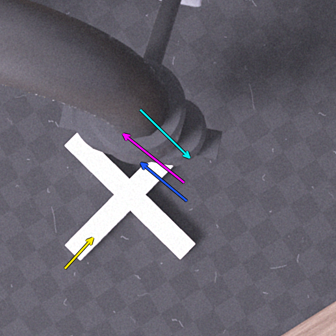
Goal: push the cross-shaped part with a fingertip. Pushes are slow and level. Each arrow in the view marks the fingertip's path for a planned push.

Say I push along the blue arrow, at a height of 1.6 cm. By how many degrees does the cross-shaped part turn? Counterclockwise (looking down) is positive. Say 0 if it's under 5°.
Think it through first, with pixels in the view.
The push goes from (186, 200) to (141, 163).
In the view, it goes mostly left.
The center of mass is at (130, 194).
The push's line passes above the center of mass.
Pushing left, above the center of mass, turns it counterclockwise.
Answer: 21
